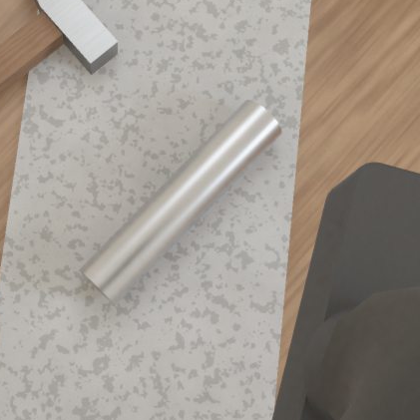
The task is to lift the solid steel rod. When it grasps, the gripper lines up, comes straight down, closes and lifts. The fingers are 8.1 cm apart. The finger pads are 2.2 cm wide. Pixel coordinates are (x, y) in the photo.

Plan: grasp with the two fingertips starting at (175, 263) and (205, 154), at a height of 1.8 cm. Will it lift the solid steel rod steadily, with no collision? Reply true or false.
false
